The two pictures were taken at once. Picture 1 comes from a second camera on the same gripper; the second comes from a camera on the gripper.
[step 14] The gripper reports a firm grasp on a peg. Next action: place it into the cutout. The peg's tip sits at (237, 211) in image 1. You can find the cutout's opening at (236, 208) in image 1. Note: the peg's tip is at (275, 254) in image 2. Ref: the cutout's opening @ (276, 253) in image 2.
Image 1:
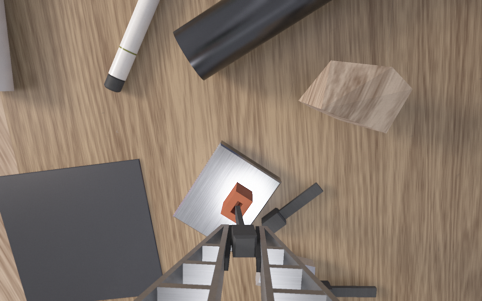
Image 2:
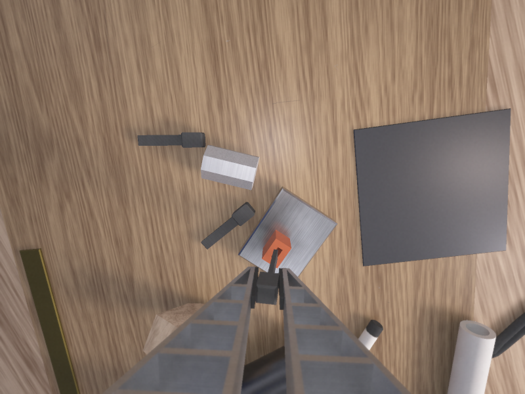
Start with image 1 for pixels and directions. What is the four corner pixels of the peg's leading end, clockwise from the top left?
(235, 205), (240, 205), (239, 217), (235, 217)
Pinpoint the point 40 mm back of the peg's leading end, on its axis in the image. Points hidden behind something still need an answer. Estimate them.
(244, 242)
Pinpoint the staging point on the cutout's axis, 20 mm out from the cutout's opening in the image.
(235, 223)
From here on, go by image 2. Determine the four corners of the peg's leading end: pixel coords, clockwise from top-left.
(273, 249), (277, 249), (277, 259), (273, 259)
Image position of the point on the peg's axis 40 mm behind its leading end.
(267, 290)
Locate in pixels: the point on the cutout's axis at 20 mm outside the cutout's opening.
(276, 267)
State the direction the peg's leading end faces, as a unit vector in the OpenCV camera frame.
[0.13, -0.25, 0.96]
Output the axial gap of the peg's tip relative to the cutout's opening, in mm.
3.1 mm
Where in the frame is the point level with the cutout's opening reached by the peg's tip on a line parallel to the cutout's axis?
(275, 252)
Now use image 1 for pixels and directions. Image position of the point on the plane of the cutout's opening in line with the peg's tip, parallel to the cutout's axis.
(237, 209)
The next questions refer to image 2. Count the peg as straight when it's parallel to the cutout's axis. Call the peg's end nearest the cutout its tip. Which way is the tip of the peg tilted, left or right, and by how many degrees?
Right, 6 degrees
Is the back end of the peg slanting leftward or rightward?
It slants leftward.
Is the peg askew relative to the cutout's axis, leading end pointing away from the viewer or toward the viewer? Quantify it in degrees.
toward, 3°
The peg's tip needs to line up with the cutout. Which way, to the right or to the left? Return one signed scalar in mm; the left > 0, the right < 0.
-0.6
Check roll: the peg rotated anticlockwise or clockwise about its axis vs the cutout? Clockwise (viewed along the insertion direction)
anticlockwise
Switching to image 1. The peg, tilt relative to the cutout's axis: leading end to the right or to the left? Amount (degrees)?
left, 6°
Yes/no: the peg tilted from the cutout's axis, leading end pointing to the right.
no
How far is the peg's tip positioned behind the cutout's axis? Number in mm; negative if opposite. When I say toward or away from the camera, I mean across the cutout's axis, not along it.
0.7
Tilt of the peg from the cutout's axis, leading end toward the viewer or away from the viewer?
away
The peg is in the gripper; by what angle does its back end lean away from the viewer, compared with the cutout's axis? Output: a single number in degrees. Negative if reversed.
-4
